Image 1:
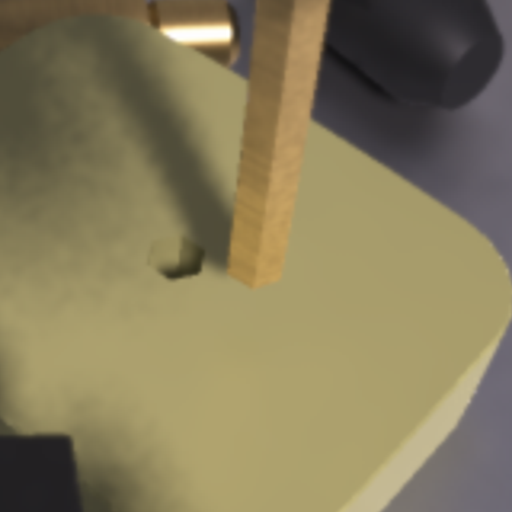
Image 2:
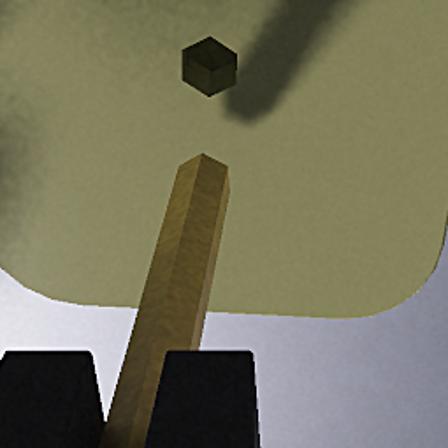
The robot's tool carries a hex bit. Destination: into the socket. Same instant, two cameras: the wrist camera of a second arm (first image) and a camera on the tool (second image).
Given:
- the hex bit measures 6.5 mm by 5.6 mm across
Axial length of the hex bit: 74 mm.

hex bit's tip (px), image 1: (254, 267)
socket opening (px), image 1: (176, 257)
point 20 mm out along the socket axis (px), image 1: (189, 129)
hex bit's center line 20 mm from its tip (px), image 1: (273, 136)
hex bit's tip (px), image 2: (205, 177)
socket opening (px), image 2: (209, 67)
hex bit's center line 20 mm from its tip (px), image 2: (183, 267)
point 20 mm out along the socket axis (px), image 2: (199, 143)
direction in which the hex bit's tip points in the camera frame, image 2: [0.00, -0.63, 0.78]
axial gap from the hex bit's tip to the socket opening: 6.9 mm
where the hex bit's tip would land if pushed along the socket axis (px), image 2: (208, 151)
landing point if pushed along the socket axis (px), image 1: (246, 307)
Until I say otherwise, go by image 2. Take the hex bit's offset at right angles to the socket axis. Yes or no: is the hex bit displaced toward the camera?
No
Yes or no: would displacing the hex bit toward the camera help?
Yes
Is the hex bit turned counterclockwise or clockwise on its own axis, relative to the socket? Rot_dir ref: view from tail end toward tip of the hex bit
counterclockwise
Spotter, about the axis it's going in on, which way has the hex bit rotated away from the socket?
Counterclockwise
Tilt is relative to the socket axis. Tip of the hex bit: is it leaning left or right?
Right.
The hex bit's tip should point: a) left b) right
a
